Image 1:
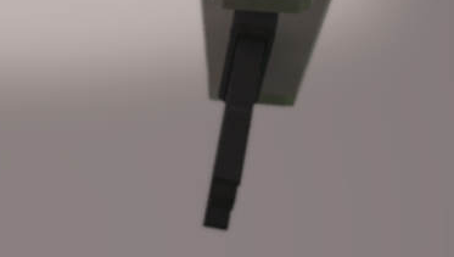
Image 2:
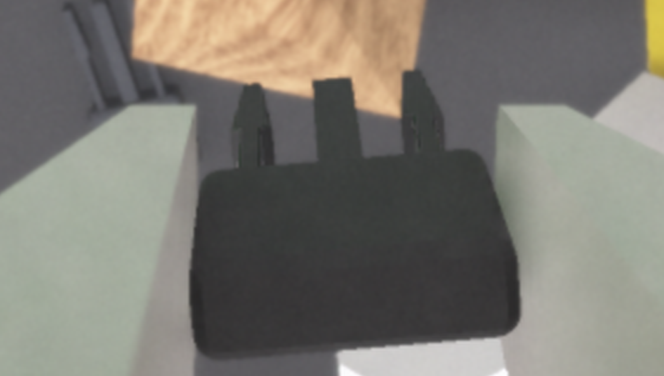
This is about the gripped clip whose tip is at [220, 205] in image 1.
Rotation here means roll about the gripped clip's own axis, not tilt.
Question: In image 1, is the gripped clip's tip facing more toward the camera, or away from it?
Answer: Toward
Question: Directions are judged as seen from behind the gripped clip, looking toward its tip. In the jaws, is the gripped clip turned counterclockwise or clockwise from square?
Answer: Counterclockwise
